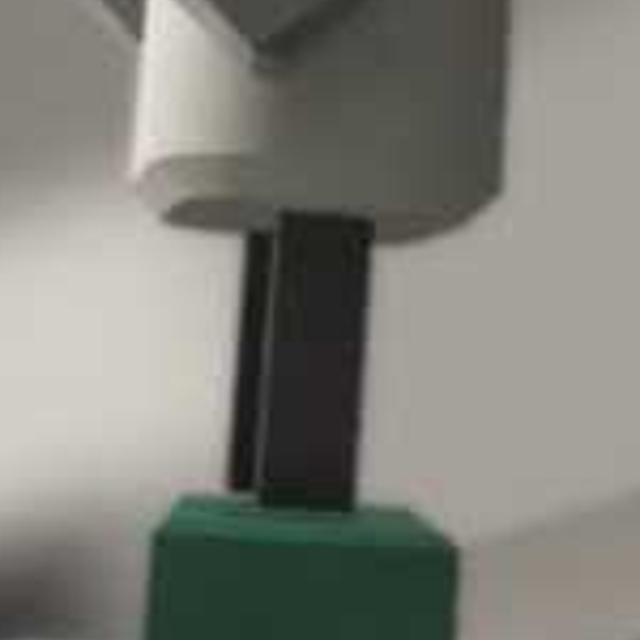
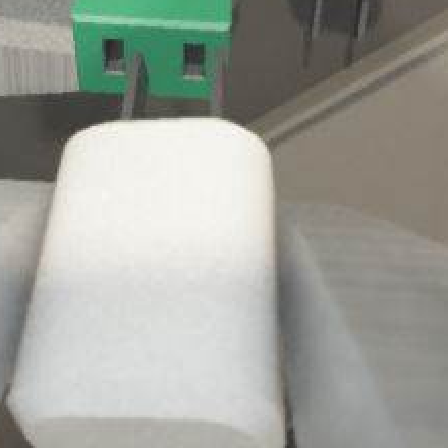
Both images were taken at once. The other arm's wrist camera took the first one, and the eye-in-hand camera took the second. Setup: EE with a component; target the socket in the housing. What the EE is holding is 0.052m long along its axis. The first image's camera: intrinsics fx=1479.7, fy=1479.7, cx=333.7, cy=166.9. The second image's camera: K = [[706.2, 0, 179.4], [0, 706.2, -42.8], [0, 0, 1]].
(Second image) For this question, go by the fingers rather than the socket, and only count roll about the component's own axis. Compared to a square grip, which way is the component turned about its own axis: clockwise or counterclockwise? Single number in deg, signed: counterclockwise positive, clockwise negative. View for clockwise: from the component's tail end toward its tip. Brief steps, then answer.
Across its tip, its midline runs from (136, 63) to (225, 58)
Square in the fingers, that would run from (135, 58) to (225, 63)
So it's rolled about 10° counterclockwise
=> 10

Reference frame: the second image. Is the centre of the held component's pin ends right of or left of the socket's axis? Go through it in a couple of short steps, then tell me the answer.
Tip at (180, 60), socket at (153, 59)
Gap along the axis ≈ 0.2 mm
Pushed straight in, it lands at (180, 60)
Its miss has a component of 26.5 px right
Scale that way ≈ 6.35 px/mm
Offset = 26.5 / 6.35 = 4.2 mm
=> Right

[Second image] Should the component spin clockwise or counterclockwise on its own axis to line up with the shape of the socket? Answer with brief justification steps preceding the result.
Across its tip, its midline runs from (136, 63) to (225, 58)
Matched to the socket, that would run from (135, 58) to (225, 63)
So it's rolled about 10° counterclockwise
=> Clockwise

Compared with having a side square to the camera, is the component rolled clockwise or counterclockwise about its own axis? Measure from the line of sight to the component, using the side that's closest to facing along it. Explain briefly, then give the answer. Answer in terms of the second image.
Across its tip, its midline runs from (136, 63) to (225, 58)
Square to the camera, that would run from (135, 56) to (225, 64)
So it's rolled about 12° counterclockwise
=> Counterclockwise
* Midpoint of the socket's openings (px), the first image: (290, 510)
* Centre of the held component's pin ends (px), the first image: (285, 502)
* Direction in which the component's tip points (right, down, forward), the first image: [-0.07, 0.98, -0.16]
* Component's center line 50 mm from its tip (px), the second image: (148, 425)
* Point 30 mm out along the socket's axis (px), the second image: (130, 237)
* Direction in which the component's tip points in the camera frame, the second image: [0.07, -0.63, 0.77]
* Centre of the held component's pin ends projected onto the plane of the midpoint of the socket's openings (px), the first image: (285, 505)
